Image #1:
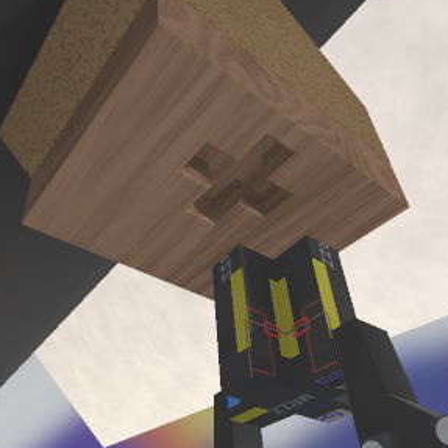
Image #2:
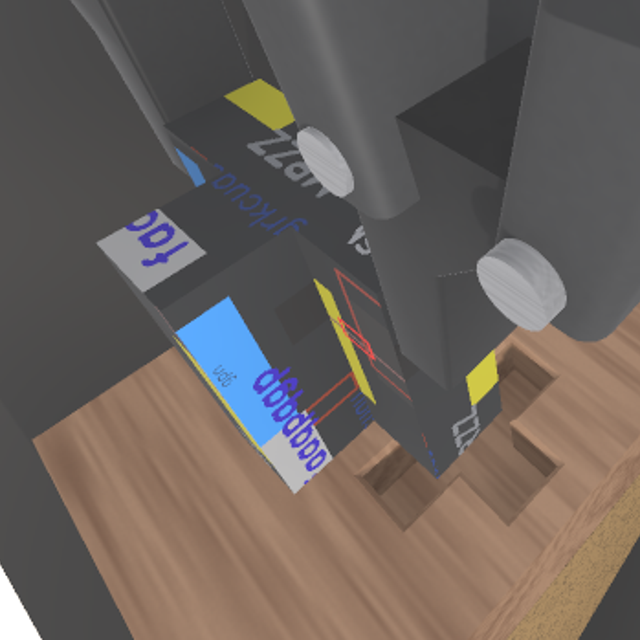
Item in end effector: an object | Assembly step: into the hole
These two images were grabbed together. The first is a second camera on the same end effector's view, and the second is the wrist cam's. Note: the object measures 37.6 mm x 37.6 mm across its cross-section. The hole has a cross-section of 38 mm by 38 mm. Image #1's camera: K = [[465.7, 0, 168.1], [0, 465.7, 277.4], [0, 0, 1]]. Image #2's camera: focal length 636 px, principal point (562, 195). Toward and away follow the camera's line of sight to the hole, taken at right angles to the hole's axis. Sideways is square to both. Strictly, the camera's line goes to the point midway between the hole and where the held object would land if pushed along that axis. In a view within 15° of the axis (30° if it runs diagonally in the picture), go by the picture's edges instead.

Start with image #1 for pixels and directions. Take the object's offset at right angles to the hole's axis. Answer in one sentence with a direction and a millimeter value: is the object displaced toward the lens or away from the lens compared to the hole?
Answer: It is displaced 8 mm away from the lens.
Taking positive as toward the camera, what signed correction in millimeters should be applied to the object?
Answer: +8 mm
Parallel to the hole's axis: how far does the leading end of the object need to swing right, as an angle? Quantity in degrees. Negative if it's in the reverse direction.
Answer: -1.0
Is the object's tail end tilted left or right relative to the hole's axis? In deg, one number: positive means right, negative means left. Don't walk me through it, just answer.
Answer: -1.0
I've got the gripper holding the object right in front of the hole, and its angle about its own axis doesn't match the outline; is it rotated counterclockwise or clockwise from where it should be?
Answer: It's rotated 3.2° counterclockwise from where it should be.
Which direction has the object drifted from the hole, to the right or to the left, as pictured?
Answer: It has drifted to the right.
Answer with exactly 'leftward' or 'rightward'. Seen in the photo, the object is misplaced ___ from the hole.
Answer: rightward
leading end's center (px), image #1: (274, 277)
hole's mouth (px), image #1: (238, 184)
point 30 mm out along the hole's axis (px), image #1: (250, 255)
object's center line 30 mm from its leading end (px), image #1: (289, 369)
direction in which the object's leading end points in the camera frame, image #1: [0.00, -0.80, 0.60]
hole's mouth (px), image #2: (463, 422)
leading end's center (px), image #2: (380, 365)
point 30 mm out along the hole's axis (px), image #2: (439, 336)
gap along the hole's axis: 33 mm
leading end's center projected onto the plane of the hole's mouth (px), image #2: (419, 459)
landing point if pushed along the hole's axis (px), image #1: (259, 198)
